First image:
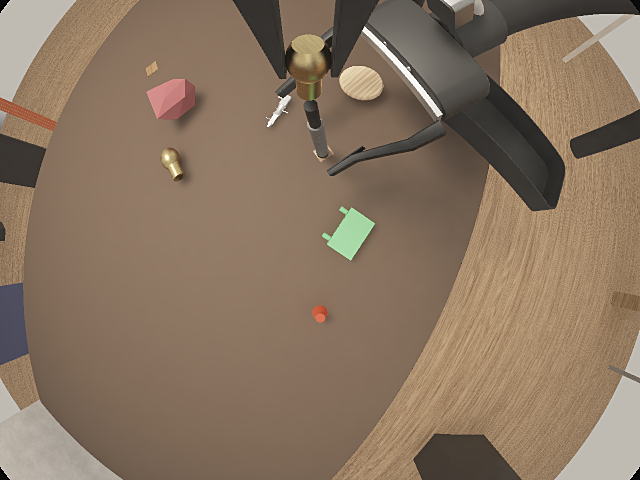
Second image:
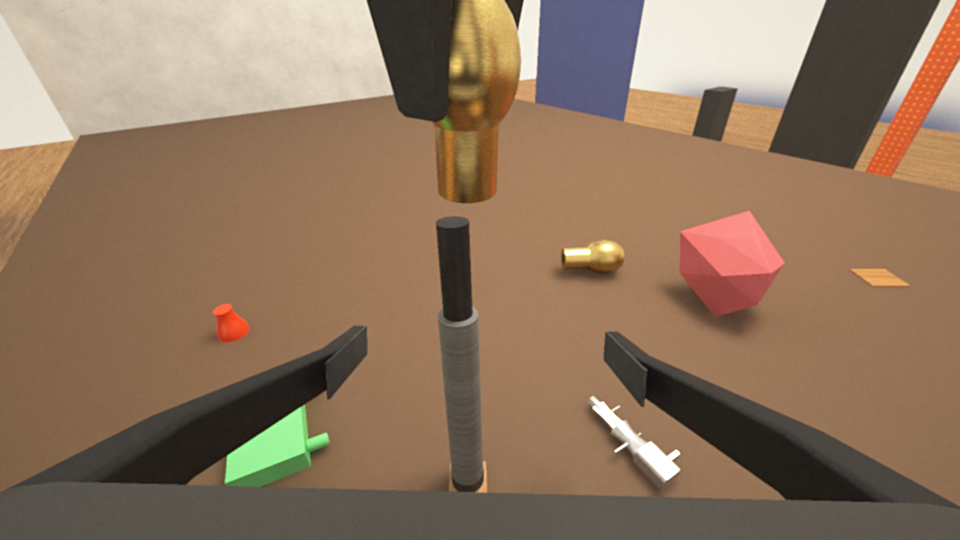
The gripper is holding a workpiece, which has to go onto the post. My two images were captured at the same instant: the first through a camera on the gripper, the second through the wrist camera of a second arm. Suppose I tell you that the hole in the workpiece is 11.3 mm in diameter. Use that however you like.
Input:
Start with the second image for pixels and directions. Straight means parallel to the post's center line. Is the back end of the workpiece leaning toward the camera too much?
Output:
Yes
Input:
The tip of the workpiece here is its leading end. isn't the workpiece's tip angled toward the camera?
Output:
no
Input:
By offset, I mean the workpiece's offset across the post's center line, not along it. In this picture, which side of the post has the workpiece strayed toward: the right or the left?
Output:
It has strayed toward the right.
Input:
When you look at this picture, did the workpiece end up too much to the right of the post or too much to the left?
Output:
right
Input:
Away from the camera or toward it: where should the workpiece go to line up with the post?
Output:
Away from it
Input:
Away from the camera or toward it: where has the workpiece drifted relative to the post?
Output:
Toward it
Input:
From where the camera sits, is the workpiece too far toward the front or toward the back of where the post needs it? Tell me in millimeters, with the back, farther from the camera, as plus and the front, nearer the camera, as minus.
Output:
-3.9 mm
